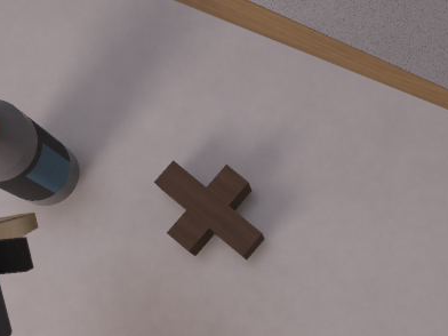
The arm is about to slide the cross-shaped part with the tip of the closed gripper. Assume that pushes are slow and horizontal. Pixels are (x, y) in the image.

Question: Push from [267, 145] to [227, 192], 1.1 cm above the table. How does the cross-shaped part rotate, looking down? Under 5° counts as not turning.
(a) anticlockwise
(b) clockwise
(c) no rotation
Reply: c
